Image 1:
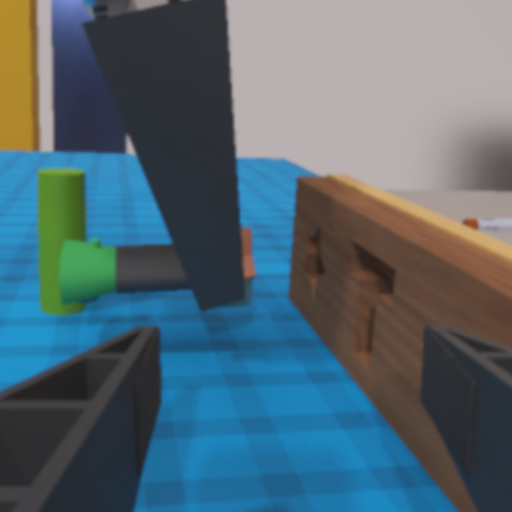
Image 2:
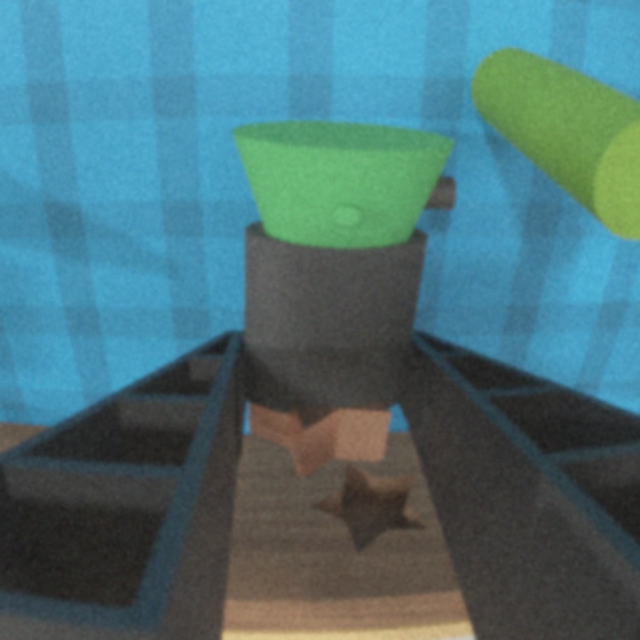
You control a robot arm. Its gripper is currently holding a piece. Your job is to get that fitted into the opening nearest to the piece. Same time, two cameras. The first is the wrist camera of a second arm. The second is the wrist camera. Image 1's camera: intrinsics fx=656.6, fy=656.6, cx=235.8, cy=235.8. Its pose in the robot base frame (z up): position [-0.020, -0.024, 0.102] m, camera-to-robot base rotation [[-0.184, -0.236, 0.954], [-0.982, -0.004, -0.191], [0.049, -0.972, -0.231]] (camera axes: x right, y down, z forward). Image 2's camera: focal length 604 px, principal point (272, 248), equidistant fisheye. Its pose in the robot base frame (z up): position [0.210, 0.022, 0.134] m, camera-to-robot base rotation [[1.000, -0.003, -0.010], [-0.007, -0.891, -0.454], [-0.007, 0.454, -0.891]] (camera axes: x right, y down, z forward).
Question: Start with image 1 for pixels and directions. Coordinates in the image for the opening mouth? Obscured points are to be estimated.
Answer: (312, 260)

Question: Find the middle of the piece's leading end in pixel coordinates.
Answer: (249, 263)

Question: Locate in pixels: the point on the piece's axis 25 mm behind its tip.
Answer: (184, 266)

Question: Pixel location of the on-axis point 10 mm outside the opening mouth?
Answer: (289, 260)

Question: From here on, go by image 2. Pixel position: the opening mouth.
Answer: (372, 503)

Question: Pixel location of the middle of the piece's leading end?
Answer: (319, 434)

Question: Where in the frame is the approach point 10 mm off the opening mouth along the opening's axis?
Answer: (376, 480)

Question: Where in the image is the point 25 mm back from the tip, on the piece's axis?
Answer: (328, 344)

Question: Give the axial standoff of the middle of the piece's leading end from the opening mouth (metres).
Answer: 0.0308

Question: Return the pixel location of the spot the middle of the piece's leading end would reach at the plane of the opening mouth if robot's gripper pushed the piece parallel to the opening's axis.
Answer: (314, 514)

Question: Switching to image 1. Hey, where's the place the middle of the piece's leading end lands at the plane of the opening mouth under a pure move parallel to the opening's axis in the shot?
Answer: (325, 263)

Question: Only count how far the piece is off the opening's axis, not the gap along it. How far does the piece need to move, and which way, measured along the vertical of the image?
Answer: 1.2 mm toward the top

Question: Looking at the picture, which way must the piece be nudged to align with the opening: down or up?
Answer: Up

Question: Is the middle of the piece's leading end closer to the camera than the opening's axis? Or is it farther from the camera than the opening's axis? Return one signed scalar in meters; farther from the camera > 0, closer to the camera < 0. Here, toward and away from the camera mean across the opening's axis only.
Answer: -0.0160

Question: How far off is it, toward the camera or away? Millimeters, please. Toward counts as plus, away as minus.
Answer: +16.0 mm

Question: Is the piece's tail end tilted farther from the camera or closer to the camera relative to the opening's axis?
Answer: Farther

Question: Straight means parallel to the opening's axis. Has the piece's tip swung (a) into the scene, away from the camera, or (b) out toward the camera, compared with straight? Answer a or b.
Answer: b

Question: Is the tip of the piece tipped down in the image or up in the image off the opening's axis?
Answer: Up

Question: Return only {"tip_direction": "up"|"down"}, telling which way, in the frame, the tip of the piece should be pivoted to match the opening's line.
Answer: {"tip_direction": "down"}

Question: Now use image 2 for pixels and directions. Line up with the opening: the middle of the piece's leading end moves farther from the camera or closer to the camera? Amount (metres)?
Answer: 0.0058 m farther
